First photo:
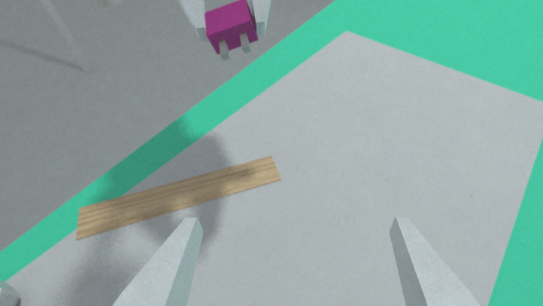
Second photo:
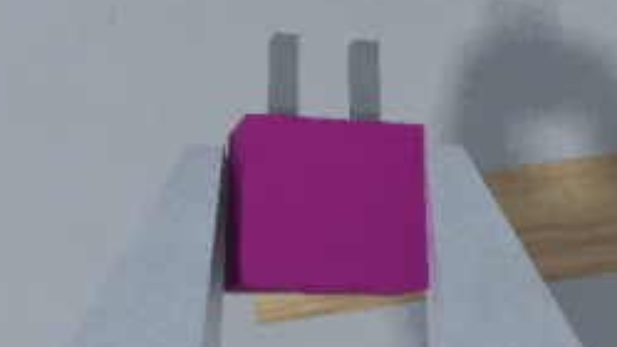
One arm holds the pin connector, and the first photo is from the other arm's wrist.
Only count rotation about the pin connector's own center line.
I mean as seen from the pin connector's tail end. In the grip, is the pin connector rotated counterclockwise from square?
No
